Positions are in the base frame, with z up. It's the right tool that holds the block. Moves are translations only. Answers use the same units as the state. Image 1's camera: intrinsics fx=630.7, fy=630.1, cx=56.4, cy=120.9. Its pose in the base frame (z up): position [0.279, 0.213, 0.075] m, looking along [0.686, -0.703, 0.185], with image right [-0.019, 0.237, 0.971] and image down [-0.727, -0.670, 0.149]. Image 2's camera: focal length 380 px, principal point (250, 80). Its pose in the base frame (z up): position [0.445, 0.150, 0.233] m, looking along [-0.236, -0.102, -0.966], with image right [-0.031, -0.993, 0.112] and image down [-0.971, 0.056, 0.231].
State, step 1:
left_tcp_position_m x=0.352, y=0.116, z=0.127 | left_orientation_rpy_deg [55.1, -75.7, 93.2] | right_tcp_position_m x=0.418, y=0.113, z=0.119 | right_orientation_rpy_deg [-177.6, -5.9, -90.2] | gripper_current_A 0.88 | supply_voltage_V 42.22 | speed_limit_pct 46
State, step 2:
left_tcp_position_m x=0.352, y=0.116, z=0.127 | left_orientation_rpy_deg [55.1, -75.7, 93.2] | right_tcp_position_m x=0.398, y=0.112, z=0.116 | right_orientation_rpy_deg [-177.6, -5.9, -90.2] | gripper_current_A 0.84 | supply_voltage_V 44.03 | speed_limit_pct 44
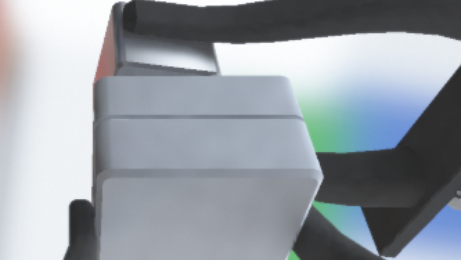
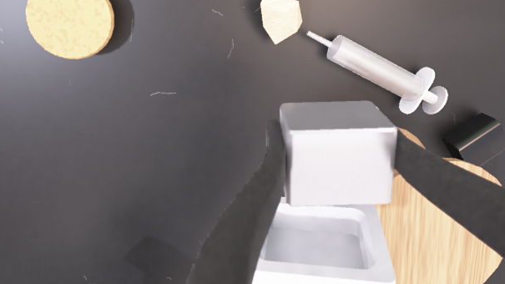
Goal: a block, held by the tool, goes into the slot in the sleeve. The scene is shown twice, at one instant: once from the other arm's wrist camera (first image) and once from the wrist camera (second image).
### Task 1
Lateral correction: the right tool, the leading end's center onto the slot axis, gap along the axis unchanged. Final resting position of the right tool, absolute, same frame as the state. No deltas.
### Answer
x=0.398, y=0.118, z=0.118
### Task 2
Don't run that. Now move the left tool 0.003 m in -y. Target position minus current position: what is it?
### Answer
x=0.000, y=-0.003, z=0.000
